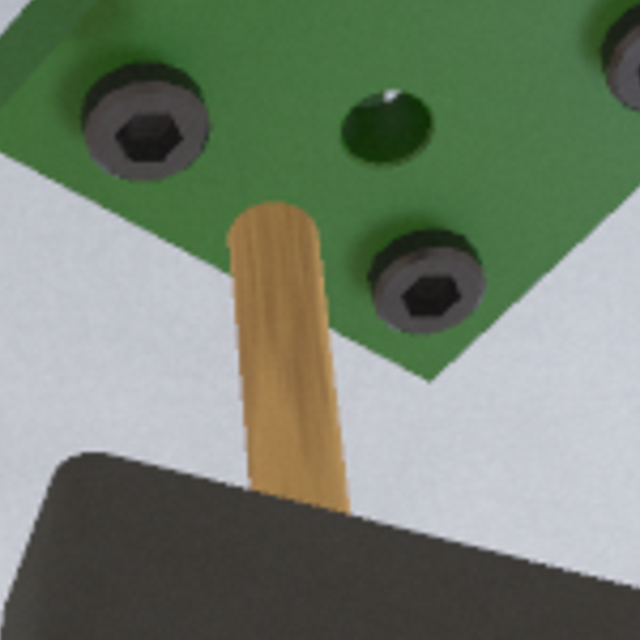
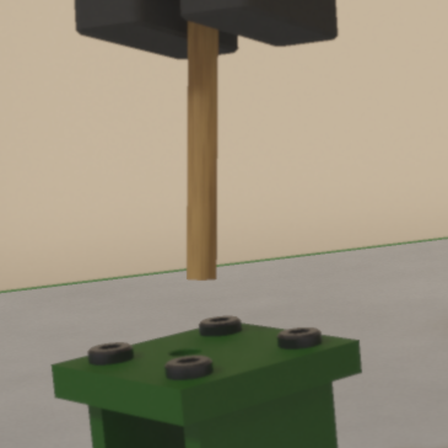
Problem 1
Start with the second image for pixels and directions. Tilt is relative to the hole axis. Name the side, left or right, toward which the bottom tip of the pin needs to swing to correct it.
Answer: right

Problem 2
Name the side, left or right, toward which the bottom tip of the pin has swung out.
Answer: left

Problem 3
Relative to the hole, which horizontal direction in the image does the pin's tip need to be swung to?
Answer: Right

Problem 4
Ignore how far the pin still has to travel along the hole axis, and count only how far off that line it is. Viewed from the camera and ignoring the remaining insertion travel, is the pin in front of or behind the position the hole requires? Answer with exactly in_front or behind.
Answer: behind

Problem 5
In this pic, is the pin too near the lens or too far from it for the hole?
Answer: Too far

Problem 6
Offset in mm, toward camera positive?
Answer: -6.3 mm

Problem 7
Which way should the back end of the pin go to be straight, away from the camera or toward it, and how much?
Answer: Toward the camera, 5 degrees.

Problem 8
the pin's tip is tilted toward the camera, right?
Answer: yes

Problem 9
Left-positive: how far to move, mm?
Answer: 3.0 mm

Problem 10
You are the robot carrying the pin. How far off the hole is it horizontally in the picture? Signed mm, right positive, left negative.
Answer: +3.0 mm
